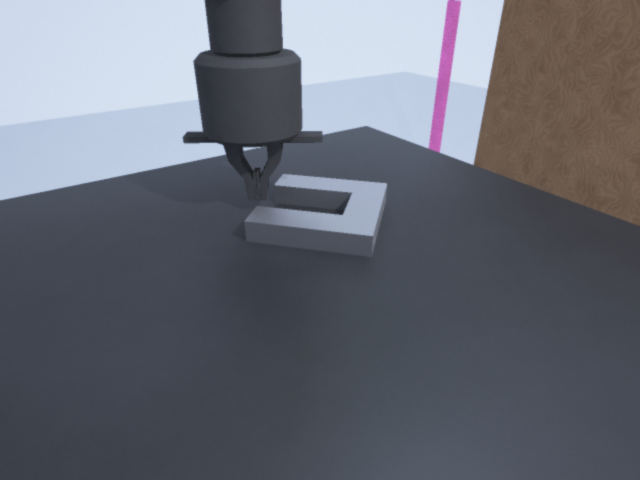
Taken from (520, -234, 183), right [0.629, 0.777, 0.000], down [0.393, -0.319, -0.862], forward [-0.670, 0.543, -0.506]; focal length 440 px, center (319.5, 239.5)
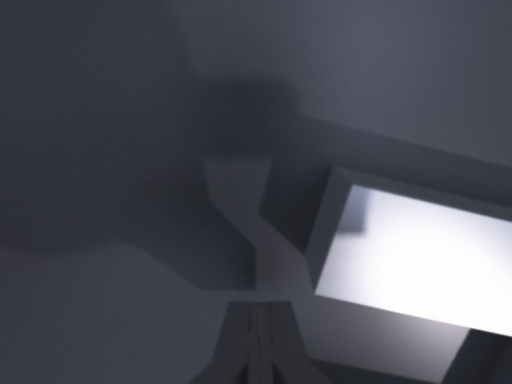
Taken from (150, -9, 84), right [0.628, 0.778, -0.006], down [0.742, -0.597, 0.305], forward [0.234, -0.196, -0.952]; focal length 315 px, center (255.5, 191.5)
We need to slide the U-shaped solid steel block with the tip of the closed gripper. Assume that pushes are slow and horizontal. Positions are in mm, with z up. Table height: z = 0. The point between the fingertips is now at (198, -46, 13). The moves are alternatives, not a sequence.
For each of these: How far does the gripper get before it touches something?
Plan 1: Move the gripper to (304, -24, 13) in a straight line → About 46 mm
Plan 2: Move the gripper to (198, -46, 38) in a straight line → All the way
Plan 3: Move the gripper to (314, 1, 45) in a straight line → All the way
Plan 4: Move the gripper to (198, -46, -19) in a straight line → About 13 mm
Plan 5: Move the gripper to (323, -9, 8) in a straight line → About 55 mm
